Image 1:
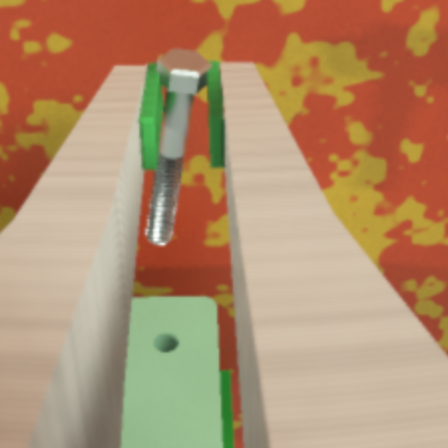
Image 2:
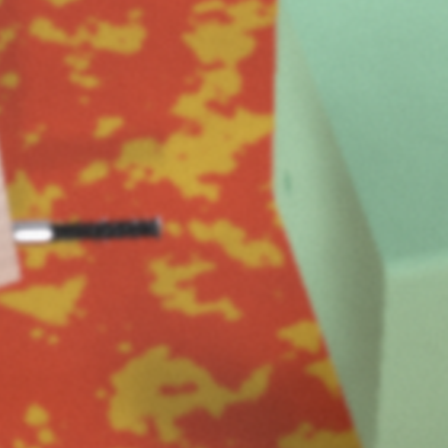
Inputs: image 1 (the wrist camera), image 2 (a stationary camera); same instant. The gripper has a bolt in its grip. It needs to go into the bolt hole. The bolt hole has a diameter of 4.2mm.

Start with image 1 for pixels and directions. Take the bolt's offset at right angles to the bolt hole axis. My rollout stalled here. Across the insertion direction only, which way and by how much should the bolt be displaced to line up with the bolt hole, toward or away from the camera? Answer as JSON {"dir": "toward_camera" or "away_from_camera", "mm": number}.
{"dir": "toward_camera", "mm": 4.9}
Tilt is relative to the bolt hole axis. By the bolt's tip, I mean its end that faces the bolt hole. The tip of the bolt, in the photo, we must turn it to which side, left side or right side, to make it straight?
right
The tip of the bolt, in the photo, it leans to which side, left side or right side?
left
